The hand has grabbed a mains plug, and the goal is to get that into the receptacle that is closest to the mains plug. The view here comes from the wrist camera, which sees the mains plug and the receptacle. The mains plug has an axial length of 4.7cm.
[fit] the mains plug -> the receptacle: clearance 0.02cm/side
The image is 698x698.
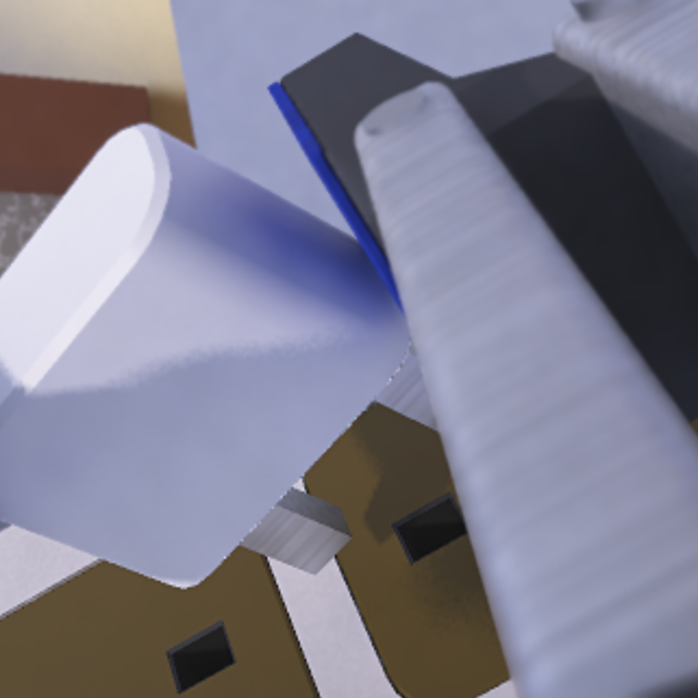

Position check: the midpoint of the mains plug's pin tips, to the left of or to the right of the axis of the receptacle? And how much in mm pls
10.6 mm left
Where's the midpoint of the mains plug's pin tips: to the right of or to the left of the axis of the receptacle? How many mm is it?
10.6 mm left
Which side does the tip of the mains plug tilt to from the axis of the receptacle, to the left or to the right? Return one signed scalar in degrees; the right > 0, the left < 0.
23.1
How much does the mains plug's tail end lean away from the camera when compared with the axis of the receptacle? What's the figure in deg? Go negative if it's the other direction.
9.2
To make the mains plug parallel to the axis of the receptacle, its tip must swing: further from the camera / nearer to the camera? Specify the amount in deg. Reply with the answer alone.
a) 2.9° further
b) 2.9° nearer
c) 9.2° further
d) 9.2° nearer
c
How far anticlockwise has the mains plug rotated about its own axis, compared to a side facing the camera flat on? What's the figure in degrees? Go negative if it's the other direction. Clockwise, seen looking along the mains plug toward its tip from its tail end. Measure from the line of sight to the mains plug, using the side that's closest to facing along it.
-31.6
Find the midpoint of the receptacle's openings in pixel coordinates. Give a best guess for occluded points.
[518, 478]
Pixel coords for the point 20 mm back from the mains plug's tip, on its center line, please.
[252, 408]
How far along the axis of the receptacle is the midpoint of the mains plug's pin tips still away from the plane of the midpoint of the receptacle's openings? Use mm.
10.9 mm
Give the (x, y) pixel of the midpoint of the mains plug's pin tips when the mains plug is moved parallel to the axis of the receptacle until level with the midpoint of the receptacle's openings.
[431, 522]
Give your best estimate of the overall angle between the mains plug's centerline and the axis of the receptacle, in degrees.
24.8
